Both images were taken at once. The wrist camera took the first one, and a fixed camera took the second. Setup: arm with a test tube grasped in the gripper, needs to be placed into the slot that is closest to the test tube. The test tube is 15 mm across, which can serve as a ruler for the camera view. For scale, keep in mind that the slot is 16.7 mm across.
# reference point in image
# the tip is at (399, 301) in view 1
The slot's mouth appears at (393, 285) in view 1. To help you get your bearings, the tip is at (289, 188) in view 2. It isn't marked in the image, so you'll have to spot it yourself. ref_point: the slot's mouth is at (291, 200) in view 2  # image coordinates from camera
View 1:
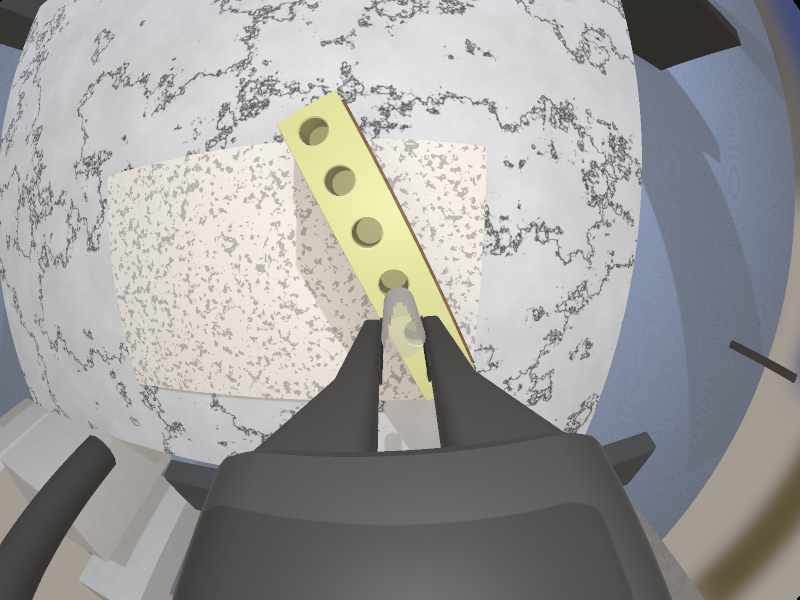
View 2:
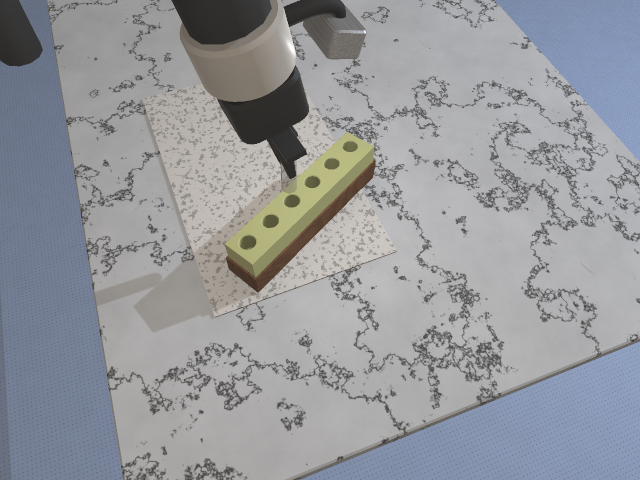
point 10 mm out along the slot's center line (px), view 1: (393, 290)
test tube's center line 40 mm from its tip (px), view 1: (402, 328)
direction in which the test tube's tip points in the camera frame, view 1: [-0.02, -0.25, 0.97]
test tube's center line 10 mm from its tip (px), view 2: (289, 181)
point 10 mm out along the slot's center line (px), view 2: (290, 194)
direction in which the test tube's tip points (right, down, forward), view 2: [-0.03, 0.57, 0.82]
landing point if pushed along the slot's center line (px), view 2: (291, 203)
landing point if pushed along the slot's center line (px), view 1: (398, 288)
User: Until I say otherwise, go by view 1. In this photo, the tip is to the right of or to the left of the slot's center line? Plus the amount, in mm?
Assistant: right, 2.7 mm
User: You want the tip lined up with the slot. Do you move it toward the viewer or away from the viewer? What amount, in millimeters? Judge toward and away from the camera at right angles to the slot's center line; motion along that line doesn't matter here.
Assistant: toward, 1.9 mm
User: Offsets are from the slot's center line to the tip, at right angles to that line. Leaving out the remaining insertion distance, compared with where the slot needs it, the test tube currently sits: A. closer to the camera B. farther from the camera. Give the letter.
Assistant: B
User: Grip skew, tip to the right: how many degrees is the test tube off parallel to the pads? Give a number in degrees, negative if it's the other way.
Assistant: -1
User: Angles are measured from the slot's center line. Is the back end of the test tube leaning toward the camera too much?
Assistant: Yes
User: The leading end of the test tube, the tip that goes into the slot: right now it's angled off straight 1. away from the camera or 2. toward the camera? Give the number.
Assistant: 1
